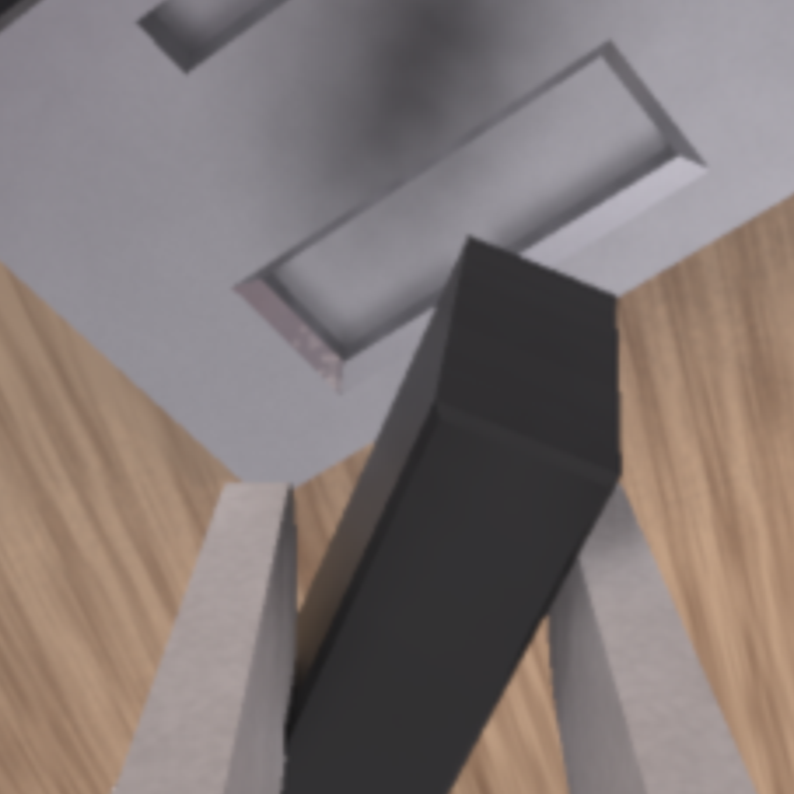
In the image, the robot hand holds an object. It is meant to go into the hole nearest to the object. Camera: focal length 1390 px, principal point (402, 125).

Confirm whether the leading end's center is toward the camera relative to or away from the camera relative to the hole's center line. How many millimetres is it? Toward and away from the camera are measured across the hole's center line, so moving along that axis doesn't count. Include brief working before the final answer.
Leading end at (446, 462), hole at (465, 230)
Gap along the axis ≈ 28.4 mm
Pushed straight in, it lands at (439, 266)
Its miss has a component of 34.4 px away from the camera
Scale that way ≈ 8.29 px/mm
Offset = 34.4 / 8.29 = 4.1 mm
=> away, 4.1 mm

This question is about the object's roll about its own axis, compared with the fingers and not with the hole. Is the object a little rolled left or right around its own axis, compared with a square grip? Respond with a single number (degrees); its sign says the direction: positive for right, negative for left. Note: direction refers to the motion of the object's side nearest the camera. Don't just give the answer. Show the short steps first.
Across its leading end, its midline runs from (385, 437) to (508, 487)
Square in the fingers, that would run from (381, 457) to (513, 467)
So it's rolled about 21° right
=> 21

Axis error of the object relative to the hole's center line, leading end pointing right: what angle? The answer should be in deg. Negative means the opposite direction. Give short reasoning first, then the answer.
Leading end at (446, 462)
20 mm back along its center line: (417, 627)
If it were straight, that would be at (454, 660)
The difference has a component of 34.0 px left
At about 14.26 px/mm, that's 34.0 / 14.26 = 2.4 mm
Its rear end leans asin(2.4 / 20) = 7° that way, so its leading end points right
=> 7

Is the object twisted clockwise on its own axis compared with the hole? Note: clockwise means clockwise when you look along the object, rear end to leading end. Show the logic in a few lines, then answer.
Across its leading end, its midline runs from (385, 437) to (508, 487)
Matched to the hole, that would run from (407, 413) to (485, 510)
So it's rolled about 32° counterclockwise
=> no

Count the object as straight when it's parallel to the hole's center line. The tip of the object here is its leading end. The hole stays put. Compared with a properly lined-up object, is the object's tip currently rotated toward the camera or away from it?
The tip is rotated 9° away from the camera.

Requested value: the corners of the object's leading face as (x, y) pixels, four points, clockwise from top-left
(473, 241), (604, 295), (422, 656), (307, 609)

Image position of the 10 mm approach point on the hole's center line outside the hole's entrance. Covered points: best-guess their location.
(469, 289)

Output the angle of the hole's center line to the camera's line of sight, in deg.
33°

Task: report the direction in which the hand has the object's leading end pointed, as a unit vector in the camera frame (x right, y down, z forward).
[0.13, -0.35, 0.93]

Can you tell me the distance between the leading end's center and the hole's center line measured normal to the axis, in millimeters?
5.0 mm
